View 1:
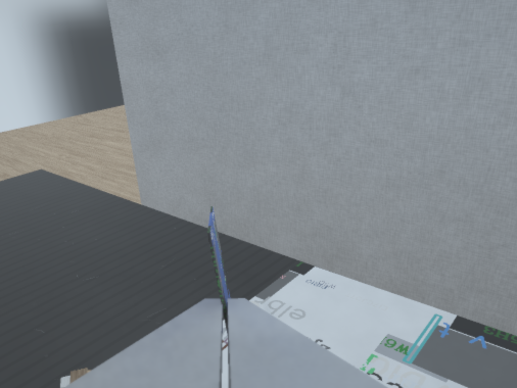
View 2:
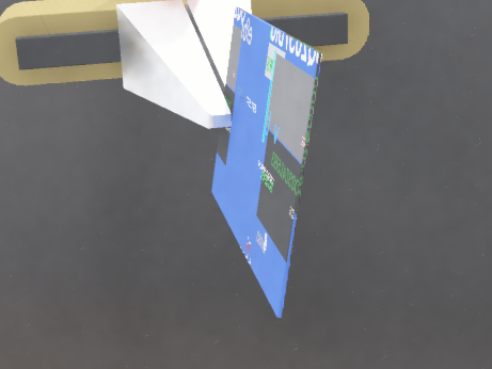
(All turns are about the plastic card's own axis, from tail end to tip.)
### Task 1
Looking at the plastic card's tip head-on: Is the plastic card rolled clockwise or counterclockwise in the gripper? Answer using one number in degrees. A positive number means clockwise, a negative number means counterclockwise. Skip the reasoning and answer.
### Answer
11

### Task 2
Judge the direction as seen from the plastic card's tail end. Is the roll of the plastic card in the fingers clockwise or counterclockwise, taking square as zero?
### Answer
Counterclockwise

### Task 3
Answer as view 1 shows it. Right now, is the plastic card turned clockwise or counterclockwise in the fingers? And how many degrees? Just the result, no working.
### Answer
Counterclockwise, 11°
